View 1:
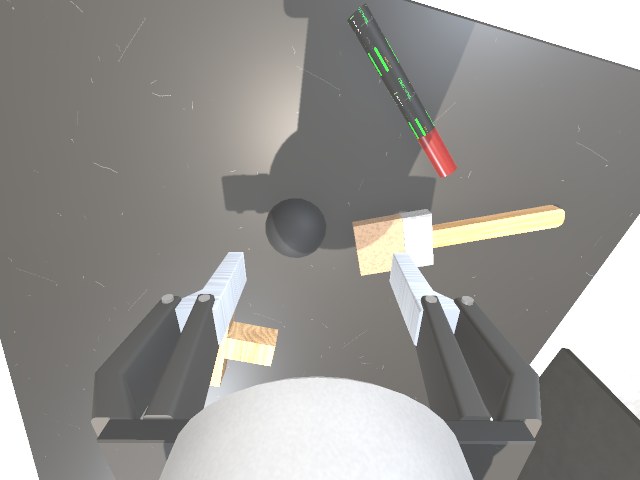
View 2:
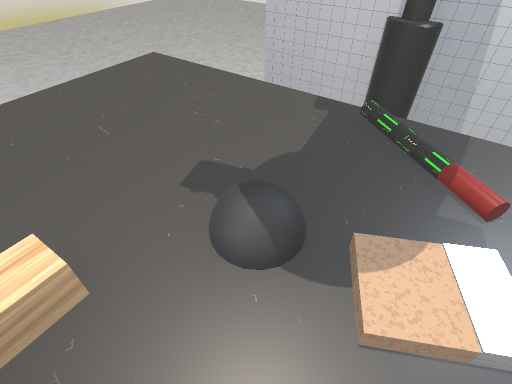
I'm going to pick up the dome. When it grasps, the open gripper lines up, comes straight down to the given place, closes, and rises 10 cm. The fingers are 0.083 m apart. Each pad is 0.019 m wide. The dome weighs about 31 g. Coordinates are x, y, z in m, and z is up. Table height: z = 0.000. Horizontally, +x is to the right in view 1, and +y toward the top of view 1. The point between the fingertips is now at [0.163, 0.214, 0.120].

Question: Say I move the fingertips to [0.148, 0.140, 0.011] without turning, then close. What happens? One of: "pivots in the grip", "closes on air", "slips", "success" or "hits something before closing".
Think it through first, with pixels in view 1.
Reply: Open fingertips: [262, 276] and [345, 276]
Their height above the table: 0.011 m
Way in: clear.
Between the pads: nothing. They close 0.012 m to the side of it.
Answer: closes on air

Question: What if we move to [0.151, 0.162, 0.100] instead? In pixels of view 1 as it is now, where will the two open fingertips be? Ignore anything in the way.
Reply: [242, 317] and [361, 318]

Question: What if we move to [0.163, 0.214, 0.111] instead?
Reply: [248, 259] and [388, 260]

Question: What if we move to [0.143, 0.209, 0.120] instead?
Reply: [210, 274] and [355, 275]

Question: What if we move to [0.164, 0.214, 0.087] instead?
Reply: [257, 241] and [382, 242]

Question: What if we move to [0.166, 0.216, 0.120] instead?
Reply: [249, 264] and [396, 265]

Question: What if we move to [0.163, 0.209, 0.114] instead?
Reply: [248, 268] and [388, 269]

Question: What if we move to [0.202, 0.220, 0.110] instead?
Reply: [313, 249] and [453, 250]

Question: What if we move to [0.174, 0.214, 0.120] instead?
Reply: [265, 266] and [411, 267]
